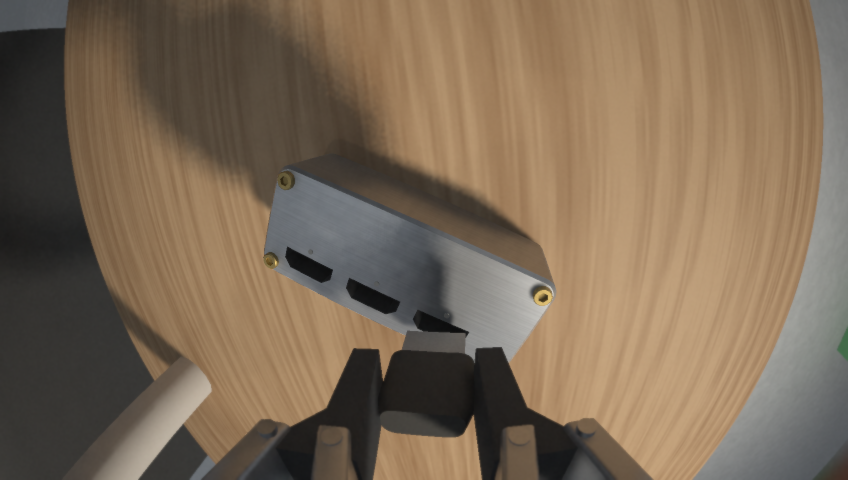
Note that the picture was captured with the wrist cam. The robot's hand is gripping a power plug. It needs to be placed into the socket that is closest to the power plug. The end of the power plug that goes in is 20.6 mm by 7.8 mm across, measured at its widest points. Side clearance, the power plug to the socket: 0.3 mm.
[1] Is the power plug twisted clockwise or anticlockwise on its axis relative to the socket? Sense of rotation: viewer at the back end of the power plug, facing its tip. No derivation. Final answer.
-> Anticlockwise
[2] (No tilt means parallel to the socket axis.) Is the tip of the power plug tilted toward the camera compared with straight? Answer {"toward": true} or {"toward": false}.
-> {"toward": false}
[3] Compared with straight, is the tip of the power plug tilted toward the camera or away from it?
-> The tip is tilted 2° away from the camera.
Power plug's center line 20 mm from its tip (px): (430, 379)
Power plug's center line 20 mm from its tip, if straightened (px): (425, 379)
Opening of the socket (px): (439, 328)
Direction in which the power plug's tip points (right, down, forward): [0.12, -0.34, 0.93]
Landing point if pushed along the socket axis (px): (439, 329)
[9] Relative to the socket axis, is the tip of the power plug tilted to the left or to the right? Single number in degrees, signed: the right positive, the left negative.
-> -4
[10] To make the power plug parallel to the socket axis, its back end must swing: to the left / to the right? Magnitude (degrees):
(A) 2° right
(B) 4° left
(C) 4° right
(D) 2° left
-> B
